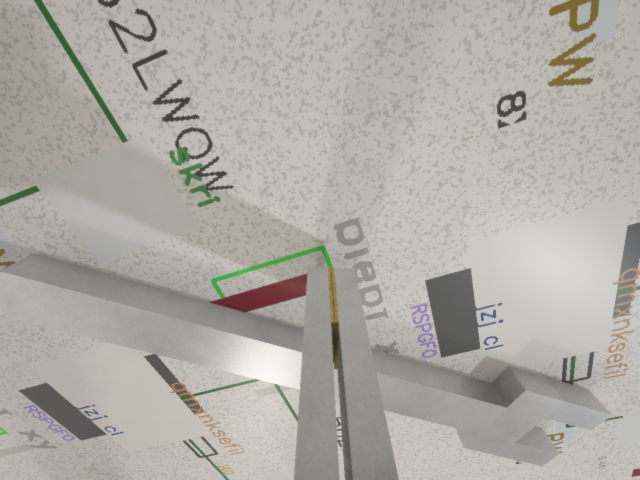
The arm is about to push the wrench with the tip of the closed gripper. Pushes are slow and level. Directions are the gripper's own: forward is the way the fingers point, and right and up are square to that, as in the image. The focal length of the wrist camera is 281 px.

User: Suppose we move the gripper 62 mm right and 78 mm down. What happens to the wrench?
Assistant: It slides, and turns clockwise by about 10° (seen from above).

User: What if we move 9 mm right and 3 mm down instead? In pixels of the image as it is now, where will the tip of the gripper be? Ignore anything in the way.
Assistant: (352, 293)

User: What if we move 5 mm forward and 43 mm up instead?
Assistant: (331, 177)

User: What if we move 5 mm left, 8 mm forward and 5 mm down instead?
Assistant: (317, 286)
